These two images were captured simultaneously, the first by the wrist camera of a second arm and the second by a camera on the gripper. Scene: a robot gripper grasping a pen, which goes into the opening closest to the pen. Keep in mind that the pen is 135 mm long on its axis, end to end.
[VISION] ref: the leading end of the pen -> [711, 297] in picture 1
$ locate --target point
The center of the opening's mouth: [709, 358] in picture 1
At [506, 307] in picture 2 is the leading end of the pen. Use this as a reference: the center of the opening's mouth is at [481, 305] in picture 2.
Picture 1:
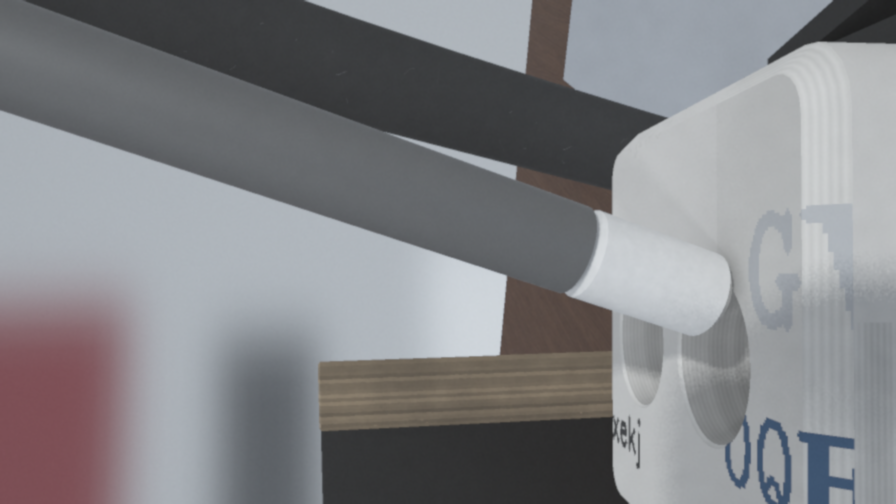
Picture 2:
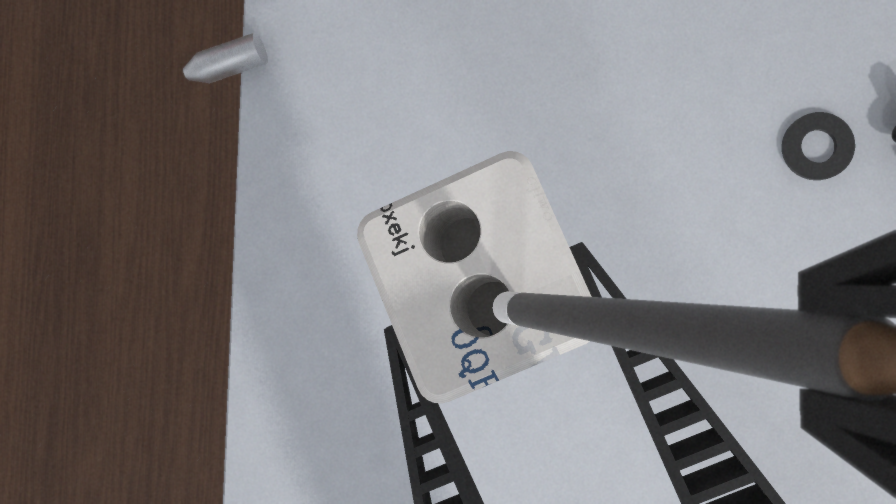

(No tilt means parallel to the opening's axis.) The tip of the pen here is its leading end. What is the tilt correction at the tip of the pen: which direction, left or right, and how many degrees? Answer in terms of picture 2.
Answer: Right, 20.3°

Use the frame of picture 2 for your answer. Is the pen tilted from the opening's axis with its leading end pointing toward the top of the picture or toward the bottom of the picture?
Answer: Up

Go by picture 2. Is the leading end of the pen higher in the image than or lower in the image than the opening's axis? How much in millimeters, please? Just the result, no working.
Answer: Lower, 0.4 mm

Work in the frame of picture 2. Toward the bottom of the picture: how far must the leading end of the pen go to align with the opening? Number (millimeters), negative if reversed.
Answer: -0.4
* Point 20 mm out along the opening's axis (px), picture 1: [486, 360]
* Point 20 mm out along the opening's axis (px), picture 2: [469, 303]
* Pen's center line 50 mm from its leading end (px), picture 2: [584, 317]
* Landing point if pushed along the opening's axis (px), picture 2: [507, 307]
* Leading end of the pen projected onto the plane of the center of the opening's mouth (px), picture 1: [722, 297]

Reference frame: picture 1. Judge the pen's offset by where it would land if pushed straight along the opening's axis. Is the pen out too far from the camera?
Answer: No

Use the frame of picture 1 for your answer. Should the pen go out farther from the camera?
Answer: Yes
